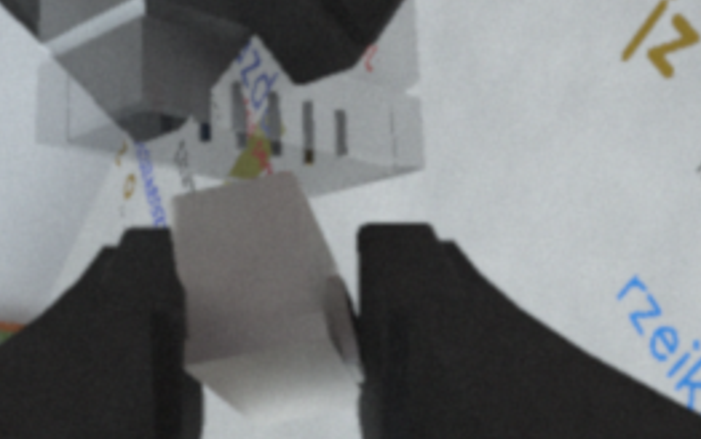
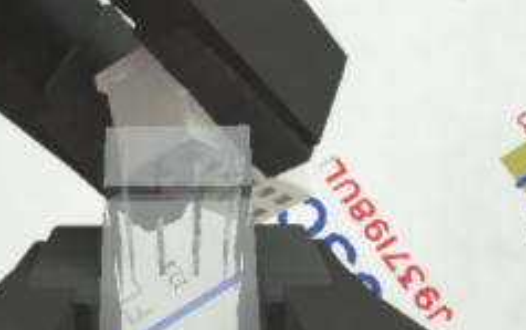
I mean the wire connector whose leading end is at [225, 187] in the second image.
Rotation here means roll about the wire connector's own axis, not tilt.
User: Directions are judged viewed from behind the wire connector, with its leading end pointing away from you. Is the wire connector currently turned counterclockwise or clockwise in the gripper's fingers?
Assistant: counterclockwise
